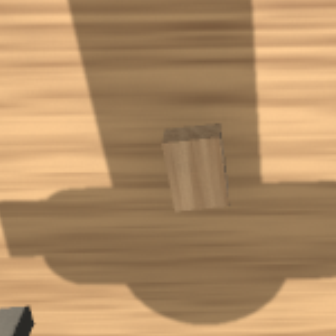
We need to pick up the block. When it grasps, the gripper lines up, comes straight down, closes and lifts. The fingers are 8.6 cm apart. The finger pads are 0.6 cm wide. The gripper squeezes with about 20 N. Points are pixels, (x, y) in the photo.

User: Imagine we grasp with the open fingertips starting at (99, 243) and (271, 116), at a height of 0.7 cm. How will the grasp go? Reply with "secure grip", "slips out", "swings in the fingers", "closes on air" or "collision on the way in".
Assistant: secure grip
